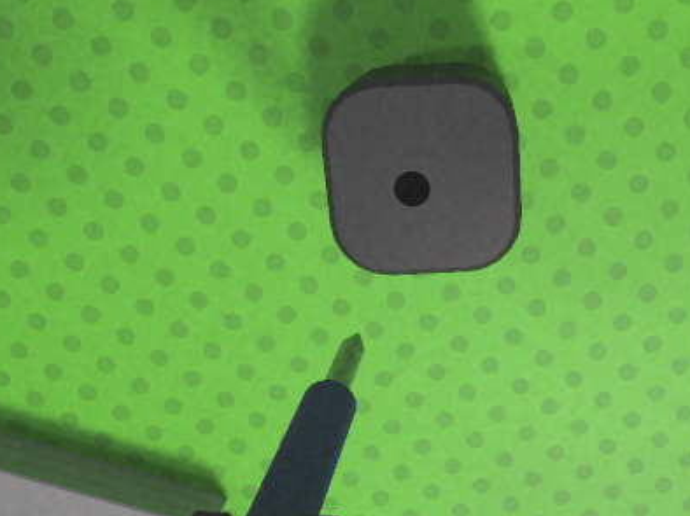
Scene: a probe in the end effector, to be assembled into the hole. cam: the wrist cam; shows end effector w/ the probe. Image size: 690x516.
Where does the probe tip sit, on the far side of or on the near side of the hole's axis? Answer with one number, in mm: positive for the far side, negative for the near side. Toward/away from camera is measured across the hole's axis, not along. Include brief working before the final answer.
Tip at [358, 334], hole at [412, 189]
Gap along the axis ≈ 10.2 mm
Pushed straight in, it lands at [364, 316]
Its miss has a component of 135.8 px to the far side
Scale that way ≈ 4.67 px/mm
Offset = 135.8 / 4.67 = 29.1 mm
So: +29.1

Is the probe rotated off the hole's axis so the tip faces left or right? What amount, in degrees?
Right, 2 deg

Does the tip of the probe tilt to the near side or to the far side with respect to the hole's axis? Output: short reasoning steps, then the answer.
If it were straight, the probe would be seen about 23° from end-on
It's seen about 25° from end-on
Its back end leans 25 - 23 = 2° to the far side, so its tip points to the near side
So: Near side

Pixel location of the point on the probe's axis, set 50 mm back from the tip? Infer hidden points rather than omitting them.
[303, 468]

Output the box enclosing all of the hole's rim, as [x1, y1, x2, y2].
[394, 171, 430, 206]

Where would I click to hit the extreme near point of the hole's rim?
[417, 172]

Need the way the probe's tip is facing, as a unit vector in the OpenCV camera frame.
[0.03, -0.38, 0.92]

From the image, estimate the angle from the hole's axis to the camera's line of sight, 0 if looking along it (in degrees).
13 deg

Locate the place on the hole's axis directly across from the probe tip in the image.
[408, 200]
